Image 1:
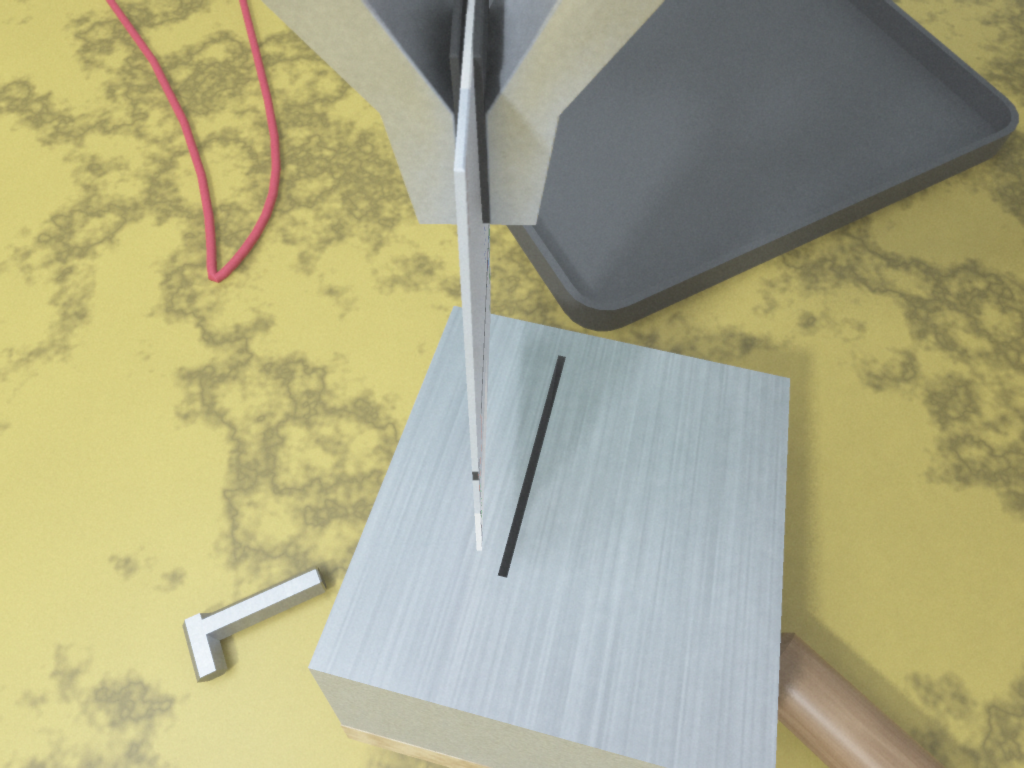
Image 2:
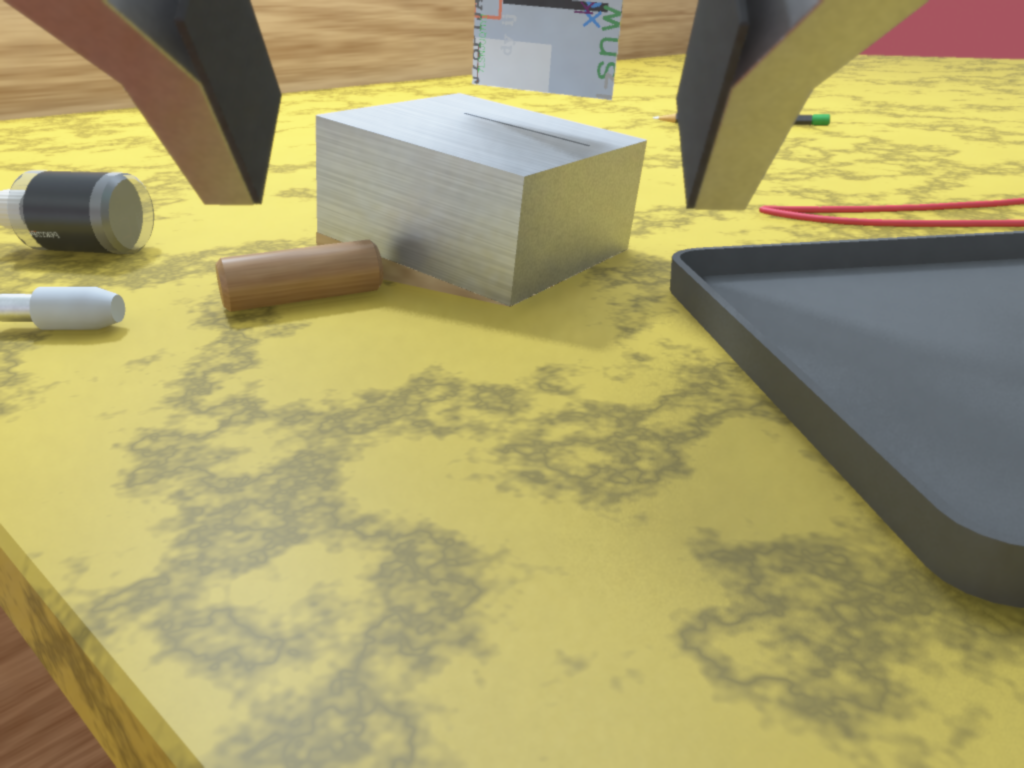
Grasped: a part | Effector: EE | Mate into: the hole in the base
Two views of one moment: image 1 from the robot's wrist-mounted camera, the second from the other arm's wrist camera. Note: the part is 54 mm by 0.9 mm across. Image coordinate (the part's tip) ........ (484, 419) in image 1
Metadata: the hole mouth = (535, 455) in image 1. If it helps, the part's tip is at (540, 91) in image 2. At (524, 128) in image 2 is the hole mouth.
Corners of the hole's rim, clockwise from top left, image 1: (557, 356), (565, 358), (507, 575), (498, 572)
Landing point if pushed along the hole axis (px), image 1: (483, 450)
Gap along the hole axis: 11.6 mm
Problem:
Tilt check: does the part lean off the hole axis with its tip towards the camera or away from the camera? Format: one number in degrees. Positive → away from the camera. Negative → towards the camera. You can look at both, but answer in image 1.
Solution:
3
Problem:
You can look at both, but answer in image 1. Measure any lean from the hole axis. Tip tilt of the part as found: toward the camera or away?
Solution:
As found, the tip is tilted 3° away from the camera.
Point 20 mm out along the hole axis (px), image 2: (530, 70)
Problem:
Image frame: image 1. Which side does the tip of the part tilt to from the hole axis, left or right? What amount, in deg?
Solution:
Right, 1°
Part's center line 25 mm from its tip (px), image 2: (545, 17)
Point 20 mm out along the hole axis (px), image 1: (542, 399)
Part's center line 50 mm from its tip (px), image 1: (479, 239)
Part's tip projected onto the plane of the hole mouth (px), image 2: (536, 124)
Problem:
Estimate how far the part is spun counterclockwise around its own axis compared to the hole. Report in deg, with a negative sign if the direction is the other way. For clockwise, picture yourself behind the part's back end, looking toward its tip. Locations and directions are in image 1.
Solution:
13
